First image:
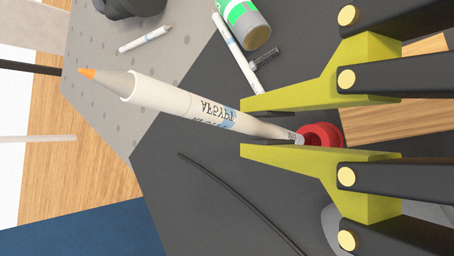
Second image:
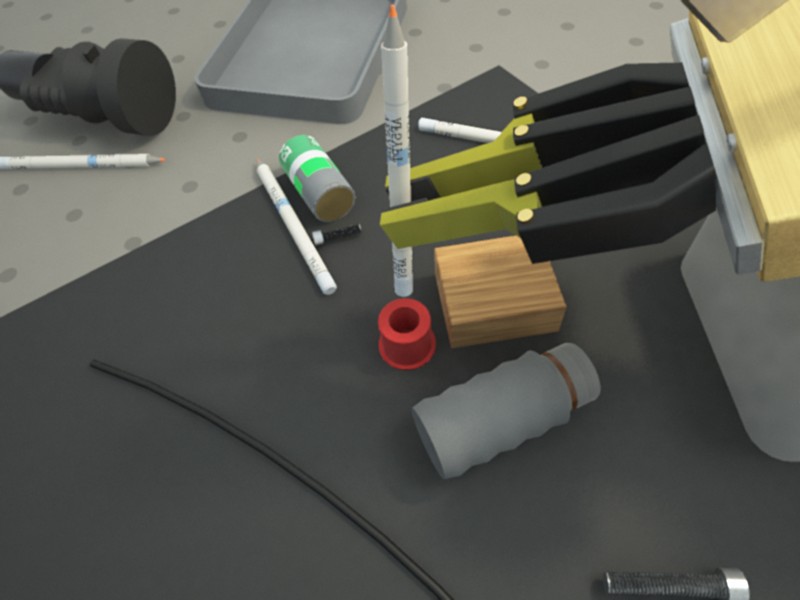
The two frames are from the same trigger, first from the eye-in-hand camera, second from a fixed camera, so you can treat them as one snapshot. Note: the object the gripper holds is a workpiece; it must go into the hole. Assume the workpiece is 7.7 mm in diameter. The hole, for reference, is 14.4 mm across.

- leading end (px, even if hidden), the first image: [298, 141]
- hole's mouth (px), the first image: [310, 143]
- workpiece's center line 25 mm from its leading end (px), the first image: [278, 134]
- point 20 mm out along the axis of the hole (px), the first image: [296, 144]
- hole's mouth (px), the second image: [404, 320]
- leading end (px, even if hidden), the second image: [403, 291]
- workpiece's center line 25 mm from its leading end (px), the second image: [402, 248]
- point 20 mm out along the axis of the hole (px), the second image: [401, 295]
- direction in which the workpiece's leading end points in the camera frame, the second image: [0.03, 0.68, 0.73]
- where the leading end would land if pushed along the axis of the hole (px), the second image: [406, 315]
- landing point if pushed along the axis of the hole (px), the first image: [311, 139]
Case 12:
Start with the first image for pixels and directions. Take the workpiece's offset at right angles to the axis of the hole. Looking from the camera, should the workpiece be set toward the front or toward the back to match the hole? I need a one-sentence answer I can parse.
It should be set toward the back.
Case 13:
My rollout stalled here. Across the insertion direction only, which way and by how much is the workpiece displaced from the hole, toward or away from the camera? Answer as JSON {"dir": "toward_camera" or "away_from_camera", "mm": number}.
{"dir": "toward_camera", "mm": 1.3}
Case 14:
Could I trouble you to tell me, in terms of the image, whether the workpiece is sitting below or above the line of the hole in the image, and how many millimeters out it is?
Above, 2.1 mm
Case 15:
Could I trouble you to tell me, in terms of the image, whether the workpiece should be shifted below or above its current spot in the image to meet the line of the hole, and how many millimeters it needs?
Below, 2.1 mm
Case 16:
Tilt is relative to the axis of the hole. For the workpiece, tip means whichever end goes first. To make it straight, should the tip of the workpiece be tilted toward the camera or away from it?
The tip should be tilted 3° toward the camera.
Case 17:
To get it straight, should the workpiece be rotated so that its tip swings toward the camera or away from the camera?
Toward the camera
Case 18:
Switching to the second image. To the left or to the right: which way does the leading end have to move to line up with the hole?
left
